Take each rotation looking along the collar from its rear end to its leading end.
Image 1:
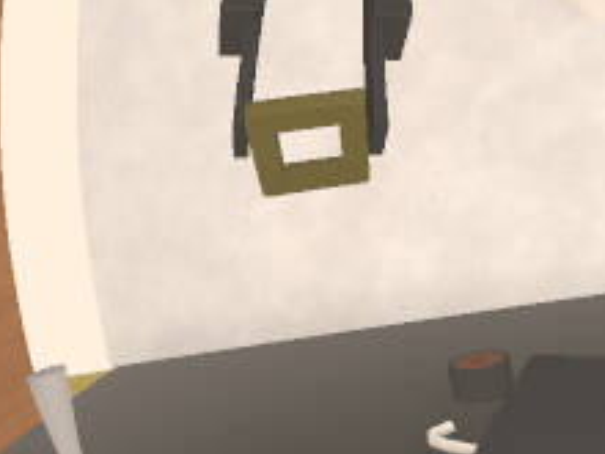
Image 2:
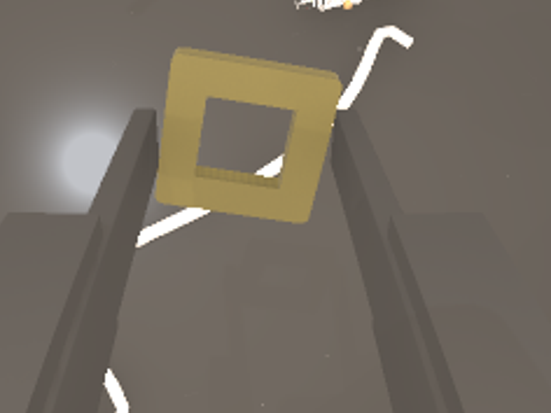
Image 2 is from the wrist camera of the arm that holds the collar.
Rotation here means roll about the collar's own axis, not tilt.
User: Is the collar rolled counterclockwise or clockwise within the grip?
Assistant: clockwise
